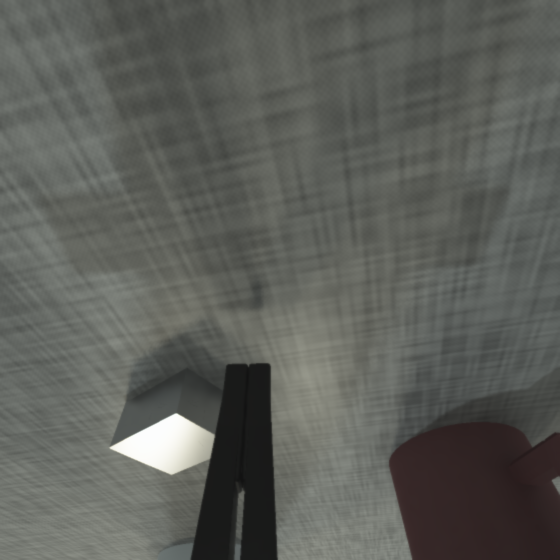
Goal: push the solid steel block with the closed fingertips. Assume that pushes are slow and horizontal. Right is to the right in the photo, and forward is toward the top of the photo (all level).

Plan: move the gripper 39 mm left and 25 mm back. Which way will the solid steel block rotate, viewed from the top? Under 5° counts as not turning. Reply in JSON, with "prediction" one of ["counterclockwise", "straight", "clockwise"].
{"prediction": "counterclockwise"}

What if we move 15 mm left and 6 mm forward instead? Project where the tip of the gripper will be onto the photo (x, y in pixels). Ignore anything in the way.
(200, 359)

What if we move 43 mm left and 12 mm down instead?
(128, 343)

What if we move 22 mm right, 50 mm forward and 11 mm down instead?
(326, 215)

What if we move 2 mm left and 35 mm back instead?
(247, 426)

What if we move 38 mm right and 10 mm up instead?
(375, 397)
